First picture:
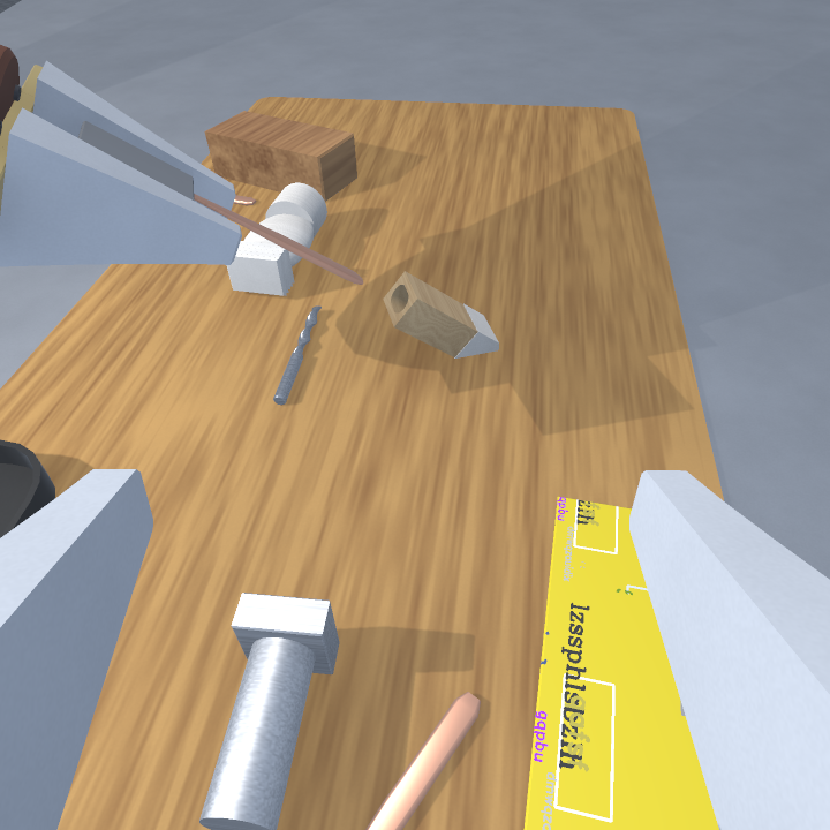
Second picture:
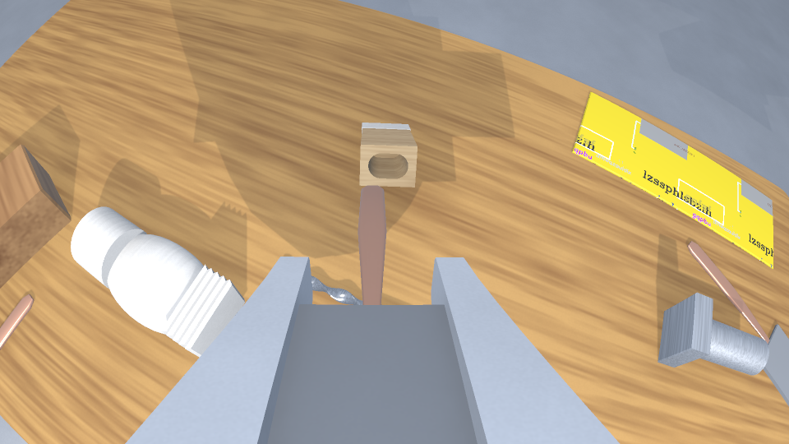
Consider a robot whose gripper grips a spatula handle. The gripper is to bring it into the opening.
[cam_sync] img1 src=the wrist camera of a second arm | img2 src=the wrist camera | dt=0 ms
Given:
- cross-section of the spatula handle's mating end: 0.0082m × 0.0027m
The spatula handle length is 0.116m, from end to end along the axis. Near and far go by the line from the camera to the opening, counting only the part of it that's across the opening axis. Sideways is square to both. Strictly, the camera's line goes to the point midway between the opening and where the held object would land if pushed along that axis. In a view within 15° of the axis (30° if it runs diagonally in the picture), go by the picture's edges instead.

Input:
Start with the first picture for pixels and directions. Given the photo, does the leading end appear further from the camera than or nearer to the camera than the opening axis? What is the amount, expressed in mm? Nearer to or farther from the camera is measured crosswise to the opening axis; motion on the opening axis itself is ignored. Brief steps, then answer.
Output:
The first picture: leading end at (361, 281), opening at (399, 298)
The second picture: leading end at (372, 187), opening at (388, 166)
Let g be the gap along the axis, d the offset away from the first picture's camera, and s the offset downward in the first picture
s ≈ 1.1 mm
In the first picture it looks 18.2 mm out along the axis: 0.87 g + 0.5 d = 18.2
In the second picture it looks -6.7 mm across the axis (right is positive): -0.98 d + 0.2 s = -6.7
Solving: g = 16.9 mm, d = 7.1 mm
Final answer: further, 7.1 mm
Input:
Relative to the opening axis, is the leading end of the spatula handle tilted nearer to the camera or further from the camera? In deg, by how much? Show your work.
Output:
If it were straight, the spatula handle would be seen about 64° from end-on
It's seen about 65° from end-on
Its rear end leans 65 - 64 = 1° further from the camera, so its leading end points nearer to the camera
Final answer: nearer, 1°
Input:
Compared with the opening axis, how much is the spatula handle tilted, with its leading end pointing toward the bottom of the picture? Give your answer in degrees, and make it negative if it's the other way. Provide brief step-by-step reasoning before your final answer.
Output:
Leading end at (361, 281)
50 mm back along its center line: (258, 228)
If it were straight, that would be at (259, 226)
The difference has a component of 2.8 px toward the bottom of the picture
At about 2.56 px/mm, that's 2.8 / 2.56 = 1.1 mm
Its rear end leans asin(1.1 / 50) = 1° that way, so its leading end points toward the top of the picture
Final answer: -1
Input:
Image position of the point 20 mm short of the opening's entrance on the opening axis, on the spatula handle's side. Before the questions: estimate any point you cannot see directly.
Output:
(363, 279)
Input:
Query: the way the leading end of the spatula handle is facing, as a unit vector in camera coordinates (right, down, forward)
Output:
[0.77, 0.29, 0.57]
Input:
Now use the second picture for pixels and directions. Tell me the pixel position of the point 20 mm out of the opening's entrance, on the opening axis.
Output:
(390, 180)
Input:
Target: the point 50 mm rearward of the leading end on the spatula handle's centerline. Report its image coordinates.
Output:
(372, 250)
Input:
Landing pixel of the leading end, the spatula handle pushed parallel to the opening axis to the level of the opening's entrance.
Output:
(372, 174)
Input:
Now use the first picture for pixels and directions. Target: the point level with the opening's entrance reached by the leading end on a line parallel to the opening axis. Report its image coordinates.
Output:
(391, 297)
